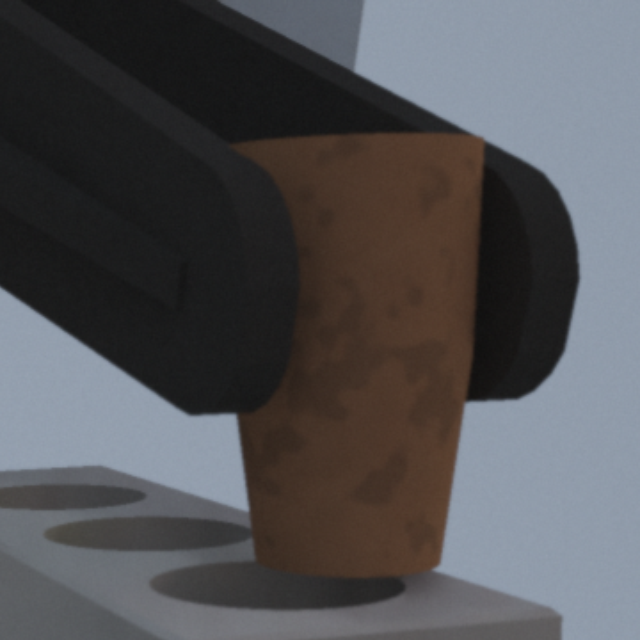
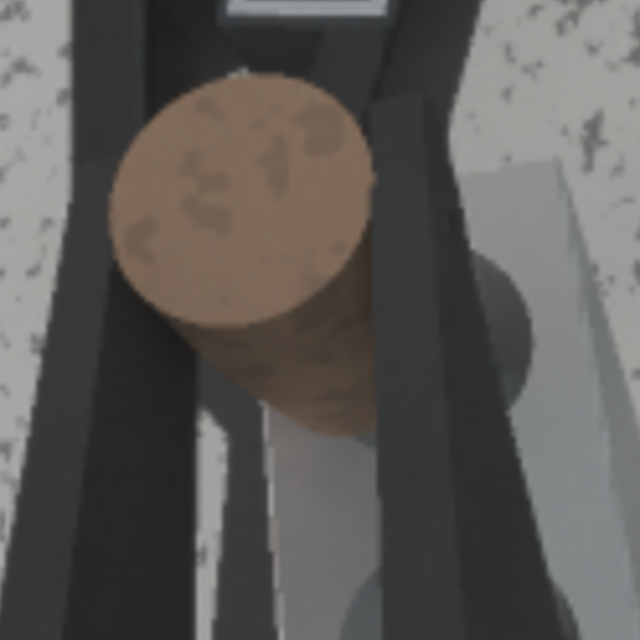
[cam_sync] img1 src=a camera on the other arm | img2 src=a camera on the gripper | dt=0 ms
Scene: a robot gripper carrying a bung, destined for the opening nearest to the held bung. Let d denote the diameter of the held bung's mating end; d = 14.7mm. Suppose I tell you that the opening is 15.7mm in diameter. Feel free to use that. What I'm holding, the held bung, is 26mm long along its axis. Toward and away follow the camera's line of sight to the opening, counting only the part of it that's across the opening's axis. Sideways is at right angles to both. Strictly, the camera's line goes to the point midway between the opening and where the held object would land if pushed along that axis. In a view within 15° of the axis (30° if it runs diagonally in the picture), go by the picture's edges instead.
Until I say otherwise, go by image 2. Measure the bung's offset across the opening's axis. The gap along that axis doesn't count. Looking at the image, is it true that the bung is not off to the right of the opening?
Yes
